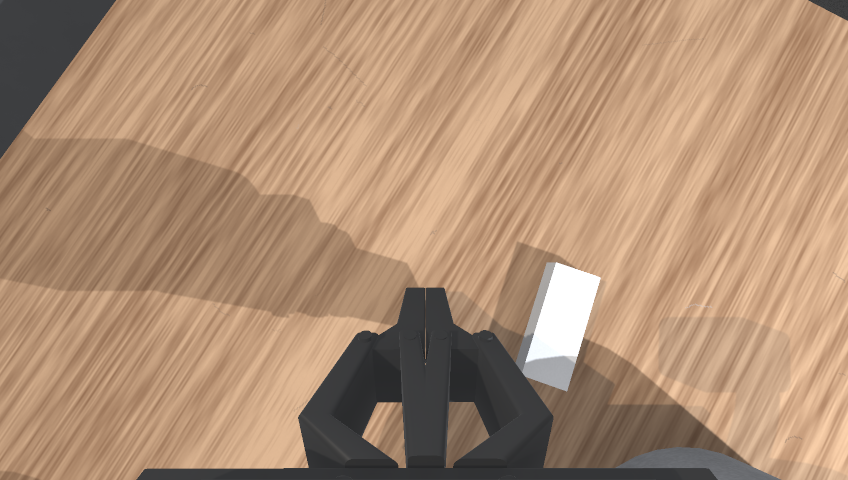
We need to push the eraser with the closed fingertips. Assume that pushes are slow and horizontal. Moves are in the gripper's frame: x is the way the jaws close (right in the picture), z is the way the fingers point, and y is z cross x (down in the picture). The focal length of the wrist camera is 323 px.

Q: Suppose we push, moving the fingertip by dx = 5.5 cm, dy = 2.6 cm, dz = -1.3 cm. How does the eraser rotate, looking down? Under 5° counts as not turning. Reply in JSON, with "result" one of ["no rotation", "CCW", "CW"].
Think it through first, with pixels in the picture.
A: The push goes from [425, 310] to [549, 375].
In the picture, it goes mostly right.
The center of mass is at [556, 323].
The push's line passes below the center of mass.
Pushing right, below the center of mass, turns it counterclockwise.
Answer: {"result": "CCW"}

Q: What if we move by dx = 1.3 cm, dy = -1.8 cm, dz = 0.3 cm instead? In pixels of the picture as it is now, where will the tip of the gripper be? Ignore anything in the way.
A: [455, 272]
